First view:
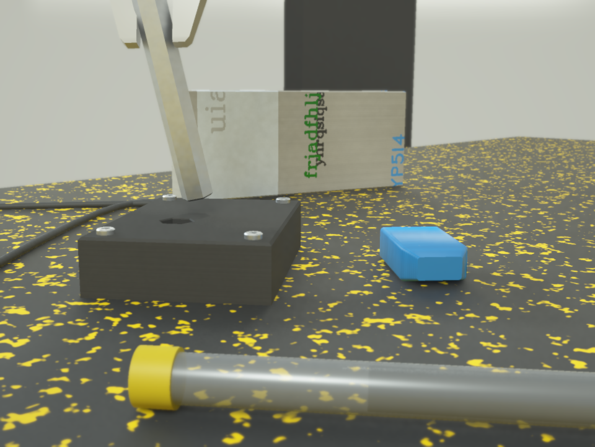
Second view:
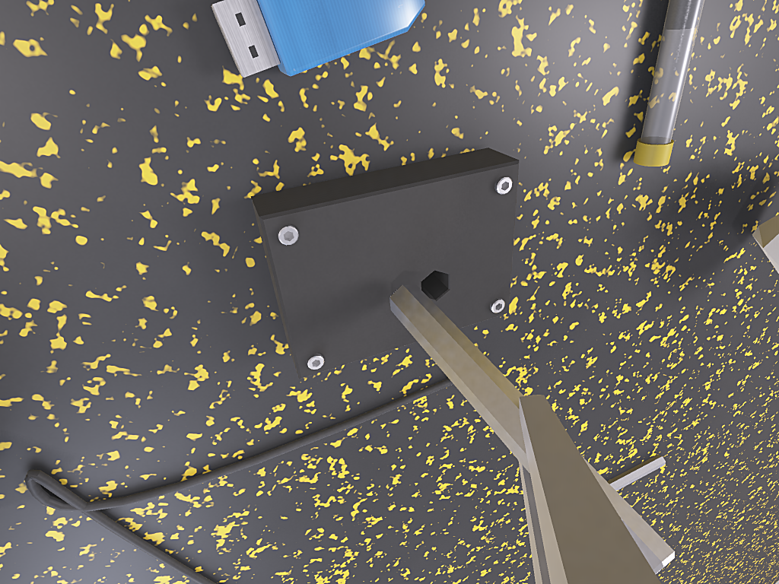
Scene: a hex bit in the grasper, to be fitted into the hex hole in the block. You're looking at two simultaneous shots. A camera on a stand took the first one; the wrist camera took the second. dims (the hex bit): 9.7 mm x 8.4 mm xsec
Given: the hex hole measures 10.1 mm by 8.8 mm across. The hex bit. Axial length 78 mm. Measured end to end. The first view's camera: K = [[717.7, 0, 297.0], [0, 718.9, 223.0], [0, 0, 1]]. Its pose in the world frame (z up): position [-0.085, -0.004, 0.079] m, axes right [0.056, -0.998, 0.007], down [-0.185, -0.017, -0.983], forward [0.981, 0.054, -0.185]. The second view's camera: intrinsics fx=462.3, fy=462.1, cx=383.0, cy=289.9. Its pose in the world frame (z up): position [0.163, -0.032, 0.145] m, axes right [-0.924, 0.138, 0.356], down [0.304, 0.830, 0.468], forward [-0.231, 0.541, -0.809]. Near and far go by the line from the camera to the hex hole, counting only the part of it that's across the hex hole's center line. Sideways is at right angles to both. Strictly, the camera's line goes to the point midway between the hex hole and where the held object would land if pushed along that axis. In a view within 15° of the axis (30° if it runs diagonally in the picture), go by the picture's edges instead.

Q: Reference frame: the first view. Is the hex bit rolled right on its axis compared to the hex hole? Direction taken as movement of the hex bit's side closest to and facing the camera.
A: Yes
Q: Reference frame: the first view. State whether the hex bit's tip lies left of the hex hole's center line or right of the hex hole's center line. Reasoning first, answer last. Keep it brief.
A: Tip at [197, 197], hex hole at [176, 220]
Gap along the axis ≈ 5.2 mm
Pushed straight in, it lands at [198, 213]
Its miss has a component of 21.4 px right
Scale that way ≈ 3.38 px/mm
Offset = 21.4 / 3.38 = 6.3 mm
Final answer: Right
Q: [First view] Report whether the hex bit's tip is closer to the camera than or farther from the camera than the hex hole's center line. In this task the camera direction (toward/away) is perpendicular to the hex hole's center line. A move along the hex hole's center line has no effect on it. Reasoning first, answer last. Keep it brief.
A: The first view: tip at [197, 197], hex hole at [176, 220]
The second view: tip at [402, 296], hex hole at [435, 285]
Let g be the gap along the axis, d the offset away from the first view's camera, and s the offset to the right in the first view
s ≈ 6.3 mm
In the first view it looks 7.1 mm out along the axis: 0.98 g + 0.18 d = 7.1
In the second view it looks -8.4 mm across the axis (right is positive): -0.94 d + 0.34 s = -8.4
Solving: g = 5.2 mm, d = 11.2 mm
Final answer: Farther
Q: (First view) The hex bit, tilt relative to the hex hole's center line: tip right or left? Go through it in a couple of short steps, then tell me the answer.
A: Tip at [197, 197]
50 mm back along its center line: [156, 30]
If it were straight, that would be at [194, 27]
The difference has a component of 37.7 px left
At about 3.51 px/mm, that's 37.7 / 3.51 = 10.7 mm
Its tail end leans asin(10.7 / 50) = 12° that way, so its tip points right
Final answer: Right
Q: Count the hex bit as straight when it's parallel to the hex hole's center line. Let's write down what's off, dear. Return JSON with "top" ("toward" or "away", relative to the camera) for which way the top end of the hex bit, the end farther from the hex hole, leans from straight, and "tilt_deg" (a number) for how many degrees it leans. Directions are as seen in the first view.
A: {"top": "toward", "tilt_deg": 6}
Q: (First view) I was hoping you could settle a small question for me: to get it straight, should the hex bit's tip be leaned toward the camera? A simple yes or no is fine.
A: Yes
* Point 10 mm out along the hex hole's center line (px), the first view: [175, 186]
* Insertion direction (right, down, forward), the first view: [-0.01, 0.98, 0.19]
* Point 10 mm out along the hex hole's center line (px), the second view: [451, 302]
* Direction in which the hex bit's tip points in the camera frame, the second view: [-0.50, -0.57, 0.65]
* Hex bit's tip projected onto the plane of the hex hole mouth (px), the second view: [395, 287]
